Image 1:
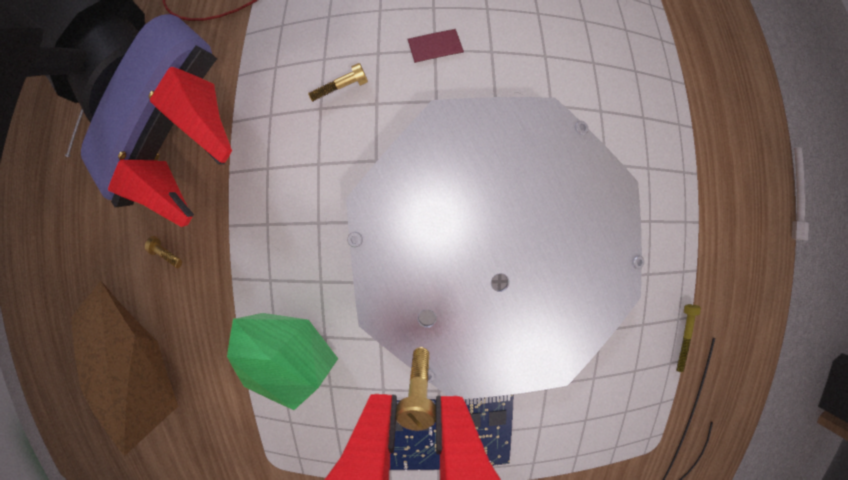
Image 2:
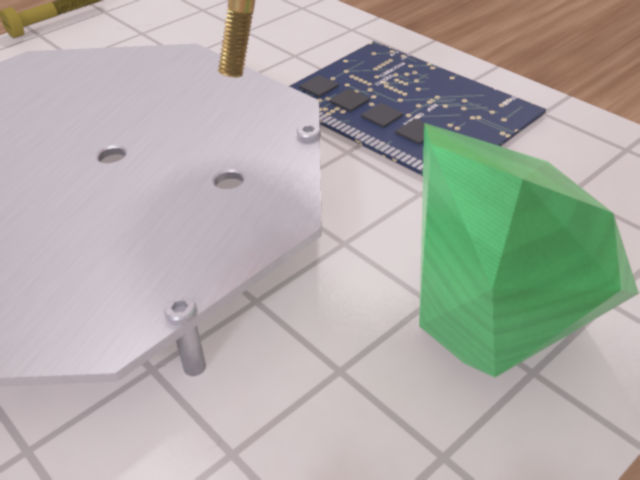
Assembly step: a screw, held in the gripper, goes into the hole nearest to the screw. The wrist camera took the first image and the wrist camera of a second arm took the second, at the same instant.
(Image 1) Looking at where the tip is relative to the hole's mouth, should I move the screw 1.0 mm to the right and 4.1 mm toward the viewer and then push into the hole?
No. Swing the screw's tail end 19 degrees toward the viewer, pivoting on its tip. Then make that move, and push it straight in.

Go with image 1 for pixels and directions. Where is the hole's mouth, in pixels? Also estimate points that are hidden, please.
(427, 318)

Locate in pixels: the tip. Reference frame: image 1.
(421, 353)

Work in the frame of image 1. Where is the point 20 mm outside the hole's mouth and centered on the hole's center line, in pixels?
(425, 334)

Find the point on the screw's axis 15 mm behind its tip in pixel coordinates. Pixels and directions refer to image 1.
(418, 384)

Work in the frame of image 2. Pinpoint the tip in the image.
(230, 73)

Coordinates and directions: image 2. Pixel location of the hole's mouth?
(228, 179)

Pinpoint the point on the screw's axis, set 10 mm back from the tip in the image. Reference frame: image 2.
(237, 29)

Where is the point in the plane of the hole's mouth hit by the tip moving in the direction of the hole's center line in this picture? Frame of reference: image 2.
(244, 174)

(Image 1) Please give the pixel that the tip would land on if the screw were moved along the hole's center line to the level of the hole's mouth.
(423, 327)
